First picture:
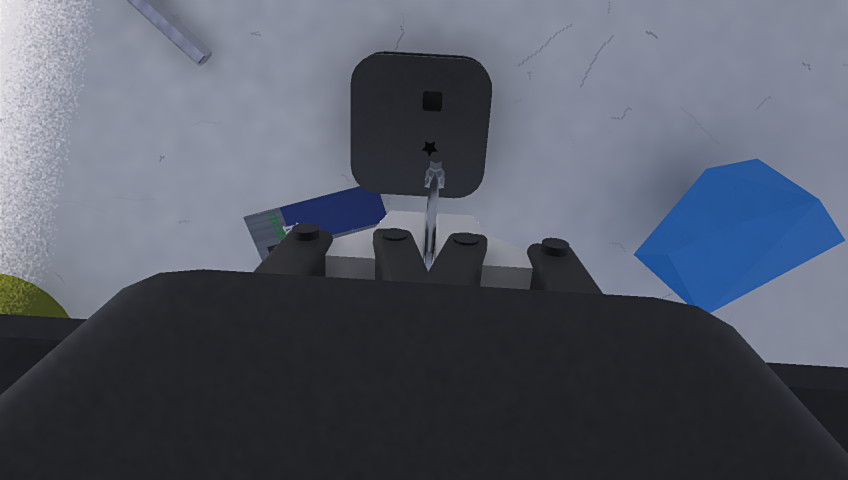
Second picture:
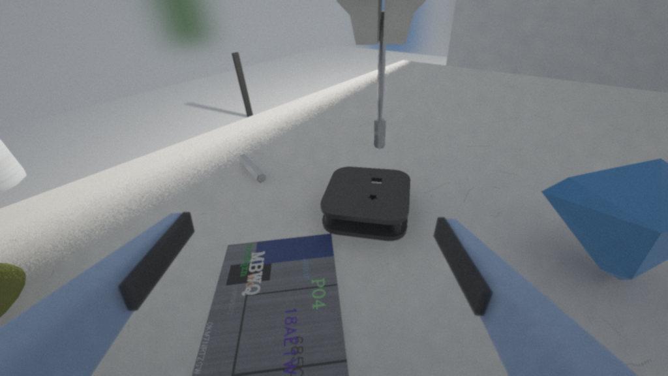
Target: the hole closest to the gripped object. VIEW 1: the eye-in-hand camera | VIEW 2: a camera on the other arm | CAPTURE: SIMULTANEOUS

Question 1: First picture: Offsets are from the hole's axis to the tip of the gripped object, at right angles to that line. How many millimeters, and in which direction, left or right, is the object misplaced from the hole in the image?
2.6 mm, right
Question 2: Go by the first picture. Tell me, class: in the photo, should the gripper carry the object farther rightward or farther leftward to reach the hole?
It should carry it farther leftward.
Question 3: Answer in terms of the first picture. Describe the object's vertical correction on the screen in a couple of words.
Move it down
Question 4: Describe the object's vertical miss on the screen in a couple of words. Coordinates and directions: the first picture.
Too far up
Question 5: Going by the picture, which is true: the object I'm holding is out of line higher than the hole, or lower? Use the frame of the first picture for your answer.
higher
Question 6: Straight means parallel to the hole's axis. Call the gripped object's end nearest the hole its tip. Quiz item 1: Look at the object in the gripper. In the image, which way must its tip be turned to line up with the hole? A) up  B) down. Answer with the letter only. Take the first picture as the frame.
B
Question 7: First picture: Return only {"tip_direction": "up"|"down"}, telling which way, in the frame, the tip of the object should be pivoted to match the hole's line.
{"tip_direction": "down"}
